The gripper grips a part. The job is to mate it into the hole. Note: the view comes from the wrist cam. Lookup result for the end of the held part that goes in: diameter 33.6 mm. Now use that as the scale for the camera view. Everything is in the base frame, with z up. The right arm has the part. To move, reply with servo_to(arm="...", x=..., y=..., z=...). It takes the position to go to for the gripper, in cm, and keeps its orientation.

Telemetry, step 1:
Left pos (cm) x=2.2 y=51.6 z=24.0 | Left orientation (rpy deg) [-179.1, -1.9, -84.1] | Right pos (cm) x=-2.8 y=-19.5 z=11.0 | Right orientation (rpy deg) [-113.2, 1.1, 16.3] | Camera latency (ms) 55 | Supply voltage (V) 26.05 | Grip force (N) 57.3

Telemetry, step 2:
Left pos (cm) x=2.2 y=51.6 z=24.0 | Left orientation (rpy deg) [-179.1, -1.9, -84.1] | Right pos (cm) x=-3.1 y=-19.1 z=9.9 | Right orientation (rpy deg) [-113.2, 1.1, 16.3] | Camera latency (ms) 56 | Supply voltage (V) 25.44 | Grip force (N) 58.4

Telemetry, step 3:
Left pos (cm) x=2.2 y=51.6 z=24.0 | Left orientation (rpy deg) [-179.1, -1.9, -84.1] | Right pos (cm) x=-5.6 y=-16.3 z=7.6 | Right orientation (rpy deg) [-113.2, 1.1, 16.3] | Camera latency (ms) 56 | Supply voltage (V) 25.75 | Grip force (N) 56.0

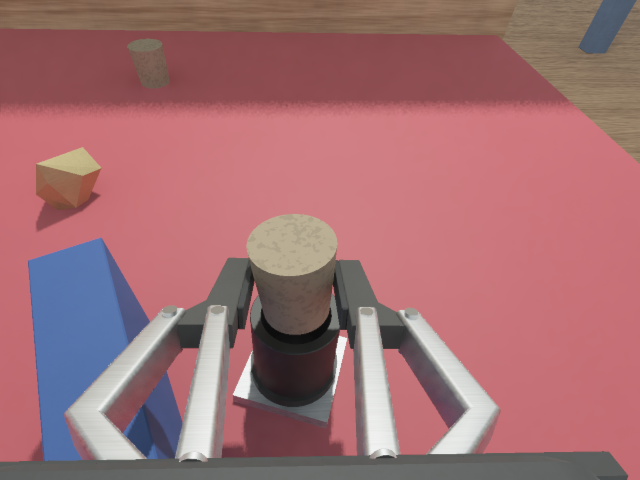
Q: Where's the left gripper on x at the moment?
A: 2.2

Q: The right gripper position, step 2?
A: x=-3.1 y=-19.1 z=9.9
